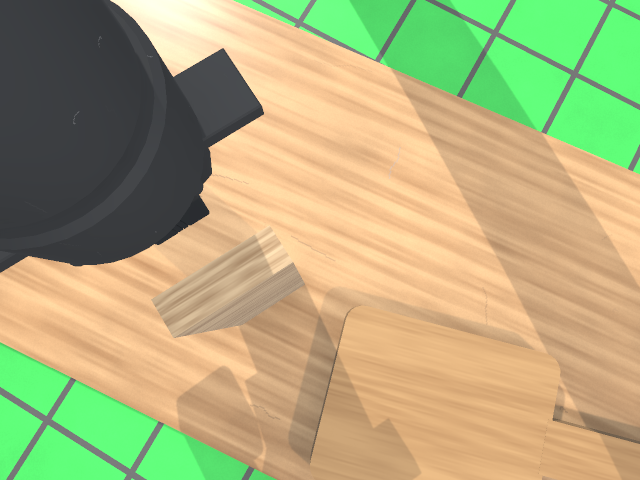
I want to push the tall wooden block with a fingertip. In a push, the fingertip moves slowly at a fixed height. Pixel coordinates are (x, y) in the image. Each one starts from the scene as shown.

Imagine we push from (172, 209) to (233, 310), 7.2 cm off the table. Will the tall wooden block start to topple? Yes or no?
Yes

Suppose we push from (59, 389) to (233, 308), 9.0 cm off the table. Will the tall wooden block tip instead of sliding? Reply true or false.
true
